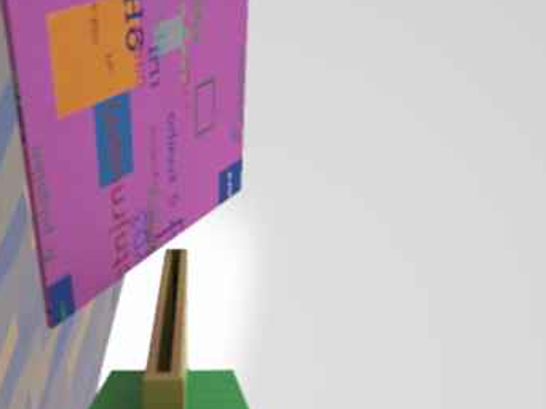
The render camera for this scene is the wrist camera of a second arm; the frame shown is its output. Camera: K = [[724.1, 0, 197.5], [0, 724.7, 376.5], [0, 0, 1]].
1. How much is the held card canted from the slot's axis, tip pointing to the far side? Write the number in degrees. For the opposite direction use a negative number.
12

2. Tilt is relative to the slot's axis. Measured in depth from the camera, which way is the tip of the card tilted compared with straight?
Away from the camera

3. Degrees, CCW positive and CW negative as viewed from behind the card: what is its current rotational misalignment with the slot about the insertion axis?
-30°

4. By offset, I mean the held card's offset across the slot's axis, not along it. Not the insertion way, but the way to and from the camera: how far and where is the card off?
8.6 mm too far from the camera

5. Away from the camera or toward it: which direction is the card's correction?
Toward the camera.
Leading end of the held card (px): (160, 248)
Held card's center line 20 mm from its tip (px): (156, 117)
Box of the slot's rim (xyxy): [155, 250, 181, 369]
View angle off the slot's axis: 72°
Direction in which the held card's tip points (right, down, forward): [0.00, 0.81, 0.59]
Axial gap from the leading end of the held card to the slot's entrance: 5.1 mm
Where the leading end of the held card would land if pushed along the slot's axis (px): (161, 279)
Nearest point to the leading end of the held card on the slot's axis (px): (170, 262)
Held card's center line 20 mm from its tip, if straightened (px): (157, 111)
